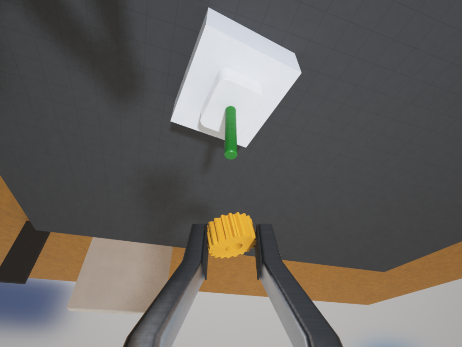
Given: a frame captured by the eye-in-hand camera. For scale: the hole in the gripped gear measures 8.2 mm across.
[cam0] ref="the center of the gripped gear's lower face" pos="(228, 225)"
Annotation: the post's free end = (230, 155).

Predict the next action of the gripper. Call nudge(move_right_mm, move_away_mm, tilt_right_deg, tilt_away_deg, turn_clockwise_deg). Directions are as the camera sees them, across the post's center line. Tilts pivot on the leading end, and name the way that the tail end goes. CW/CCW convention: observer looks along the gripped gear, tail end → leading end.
nudge(1.3, -0.2, -13, 1, 0)
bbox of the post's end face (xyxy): [225, 151, 236, 159]
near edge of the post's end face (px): (230, 151)
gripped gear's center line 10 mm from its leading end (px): (233, 244)
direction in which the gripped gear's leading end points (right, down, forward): [-0.22, -0.75, 0.63]
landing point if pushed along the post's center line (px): (228, 156)
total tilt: 13°
